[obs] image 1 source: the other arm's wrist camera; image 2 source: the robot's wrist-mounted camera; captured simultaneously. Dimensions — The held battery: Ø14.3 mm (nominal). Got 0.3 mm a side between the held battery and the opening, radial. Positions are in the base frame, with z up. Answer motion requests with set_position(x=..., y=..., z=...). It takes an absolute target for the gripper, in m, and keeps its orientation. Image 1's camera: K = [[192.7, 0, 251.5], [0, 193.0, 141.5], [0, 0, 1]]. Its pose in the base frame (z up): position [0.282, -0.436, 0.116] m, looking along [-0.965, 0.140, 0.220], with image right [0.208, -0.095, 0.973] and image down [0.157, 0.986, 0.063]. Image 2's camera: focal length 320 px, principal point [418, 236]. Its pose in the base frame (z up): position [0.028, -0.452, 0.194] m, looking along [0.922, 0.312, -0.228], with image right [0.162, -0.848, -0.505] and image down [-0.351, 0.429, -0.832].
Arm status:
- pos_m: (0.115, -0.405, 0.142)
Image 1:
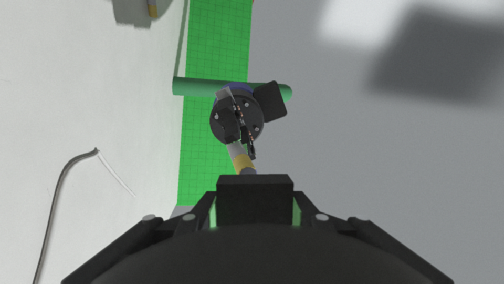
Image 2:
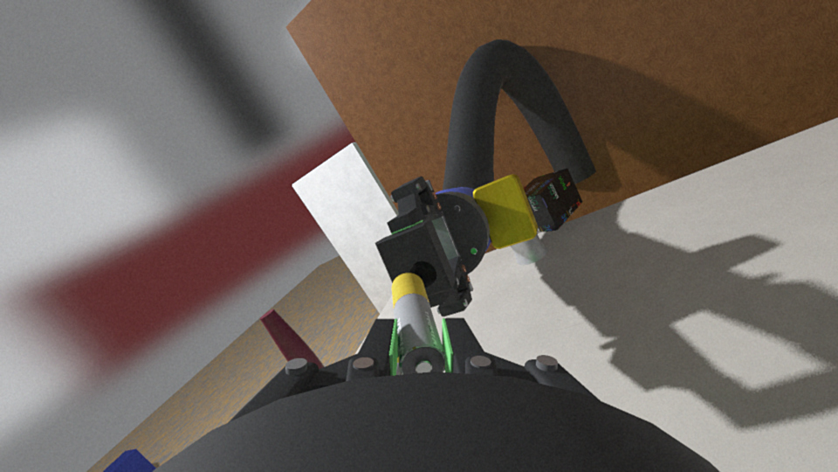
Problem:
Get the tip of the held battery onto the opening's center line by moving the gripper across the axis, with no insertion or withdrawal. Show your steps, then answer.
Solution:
Now at (0.115, -0.405, 0.142)
Move by (-0.001, 0.002, -0.003)
x: 0.115 - 0.001 = 0.114
y: -0.405 + 0.002 = -0.403
z: 0.142 - 0.003 = 0.139
So: set_position(x=0.114, y=-0.403, z=0.139)
